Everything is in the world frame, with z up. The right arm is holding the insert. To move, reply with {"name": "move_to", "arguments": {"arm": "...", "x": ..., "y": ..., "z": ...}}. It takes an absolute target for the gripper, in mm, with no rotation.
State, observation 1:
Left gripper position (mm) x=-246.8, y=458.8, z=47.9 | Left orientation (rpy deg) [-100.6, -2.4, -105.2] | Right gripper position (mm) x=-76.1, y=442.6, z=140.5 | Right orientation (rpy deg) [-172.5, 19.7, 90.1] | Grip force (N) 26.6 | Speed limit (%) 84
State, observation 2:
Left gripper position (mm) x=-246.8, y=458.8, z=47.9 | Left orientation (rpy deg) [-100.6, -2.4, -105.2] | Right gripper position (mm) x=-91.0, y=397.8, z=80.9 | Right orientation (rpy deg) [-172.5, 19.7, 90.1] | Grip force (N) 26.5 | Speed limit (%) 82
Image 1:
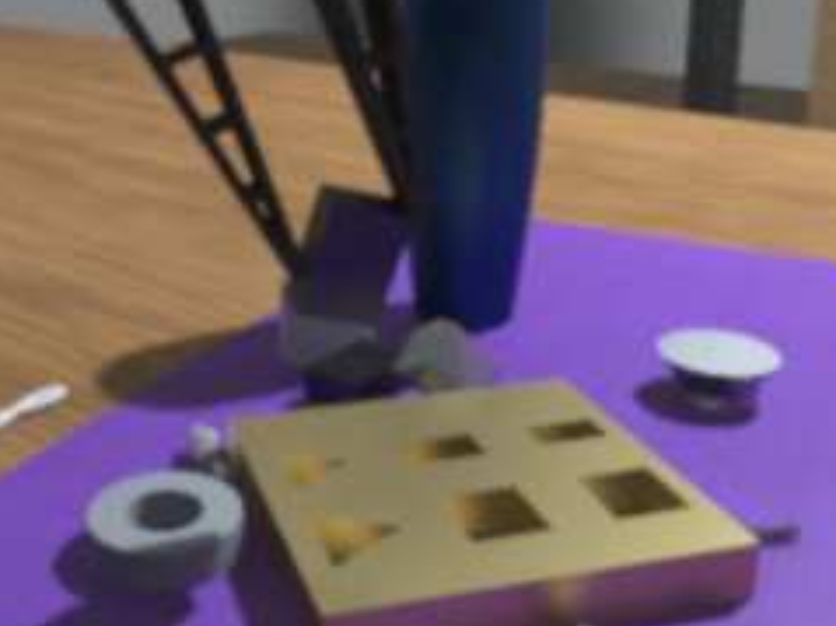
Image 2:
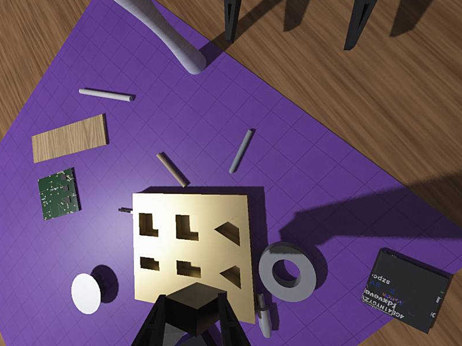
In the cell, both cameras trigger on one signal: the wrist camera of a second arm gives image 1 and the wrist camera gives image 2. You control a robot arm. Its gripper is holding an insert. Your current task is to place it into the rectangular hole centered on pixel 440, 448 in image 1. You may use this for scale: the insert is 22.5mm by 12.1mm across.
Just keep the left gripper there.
{"name": "move_to", "arguments": {"arm": "left", "x": -246.8, "y": 458.8, "z": 47.9}}
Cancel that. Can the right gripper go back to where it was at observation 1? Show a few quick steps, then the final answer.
Now at x=-91.0, y=397.8, z=80.9
Move by x=14.9, y=44.8, z=59.6
x: -91.0 + 14.9 = -76.1
y: 397.8 + 44.8 = 442.6
z: 80.9 + 59.6 = 140.5
Final answer: {"name": "move_to", "arguments": {"arm": "right", "x": -76.1, "y": 442.6, "z": 140.5}}
